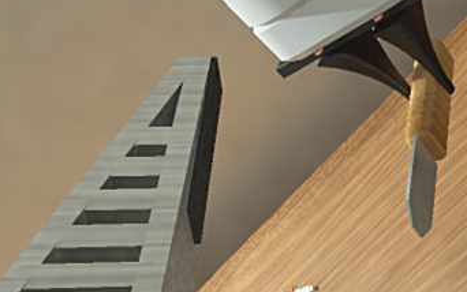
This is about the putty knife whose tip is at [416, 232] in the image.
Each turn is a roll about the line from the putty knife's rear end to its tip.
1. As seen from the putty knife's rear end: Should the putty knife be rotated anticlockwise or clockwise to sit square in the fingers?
clockwise
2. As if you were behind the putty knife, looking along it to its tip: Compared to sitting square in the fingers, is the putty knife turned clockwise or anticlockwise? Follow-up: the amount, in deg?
anticlockwise, 16.9°
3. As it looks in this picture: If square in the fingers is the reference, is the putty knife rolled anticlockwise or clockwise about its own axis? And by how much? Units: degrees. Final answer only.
clockwise, 16.9°
